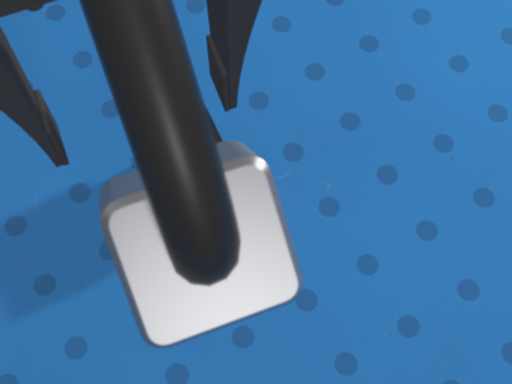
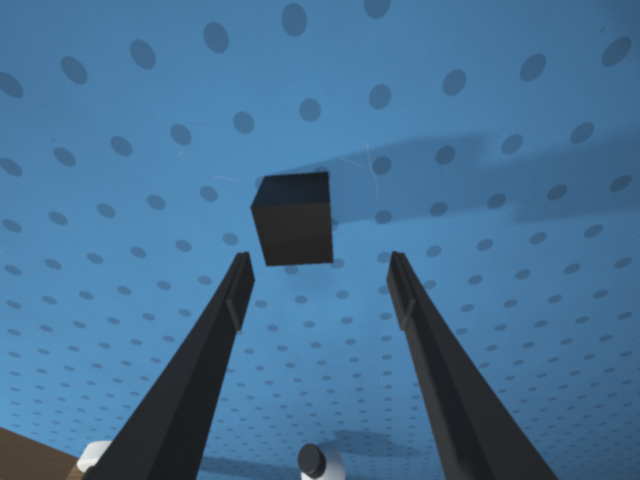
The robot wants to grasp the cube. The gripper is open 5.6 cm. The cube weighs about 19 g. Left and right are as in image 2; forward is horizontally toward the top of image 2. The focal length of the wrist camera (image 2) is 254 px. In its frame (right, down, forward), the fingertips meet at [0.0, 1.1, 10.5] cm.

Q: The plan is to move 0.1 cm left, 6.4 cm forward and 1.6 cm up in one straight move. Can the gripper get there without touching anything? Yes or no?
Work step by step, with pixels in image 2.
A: Path of the gripper's tip: [320, 265] to [317, 90]
Height above the table: 2.7 cm to 4.2 cm
Nothing is in the way.
Answer: Yes

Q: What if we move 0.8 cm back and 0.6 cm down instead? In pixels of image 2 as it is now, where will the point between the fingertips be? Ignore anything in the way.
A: [320, 270]
